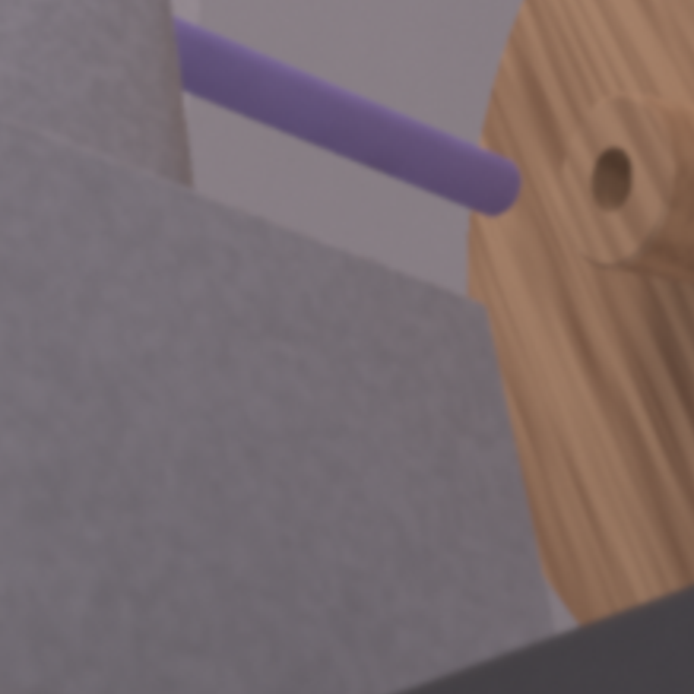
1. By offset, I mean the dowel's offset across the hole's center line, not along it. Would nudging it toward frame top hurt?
No
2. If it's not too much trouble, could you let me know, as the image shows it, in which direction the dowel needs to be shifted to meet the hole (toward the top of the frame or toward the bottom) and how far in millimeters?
Toward the top of the frame, 2.2 mm
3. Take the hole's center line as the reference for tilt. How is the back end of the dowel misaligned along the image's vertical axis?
Tilted up
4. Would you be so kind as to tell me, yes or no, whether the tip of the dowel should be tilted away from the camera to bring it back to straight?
No
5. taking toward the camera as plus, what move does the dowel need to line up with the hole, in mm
+1.7 mm
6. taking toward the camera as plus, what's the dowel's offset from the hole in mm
-1.7 mm
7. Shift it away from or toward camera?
Toward
